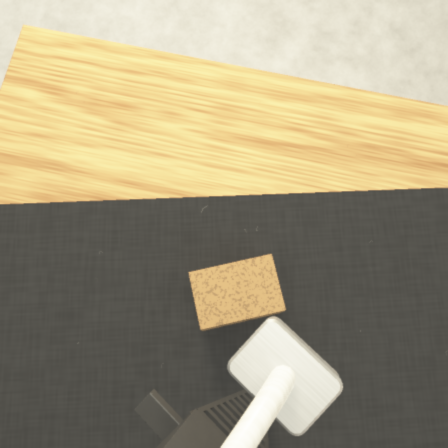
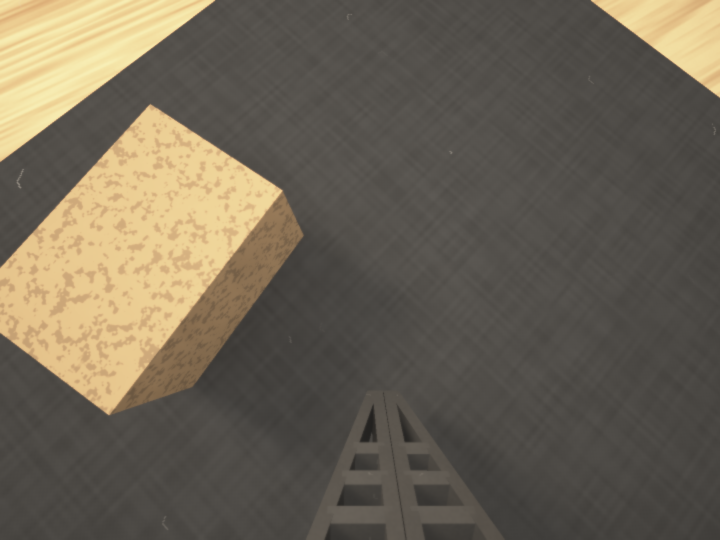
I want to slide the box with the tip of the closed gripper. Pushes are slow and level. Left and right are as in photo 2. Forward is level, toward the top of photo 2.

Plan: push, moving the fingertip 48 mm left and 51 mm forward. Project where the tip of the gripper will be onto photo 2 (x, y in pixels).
(242, 246)

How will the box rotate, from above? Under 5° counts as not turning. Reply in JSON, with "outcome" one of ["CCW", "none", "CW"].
{"outcome": "CCW"}
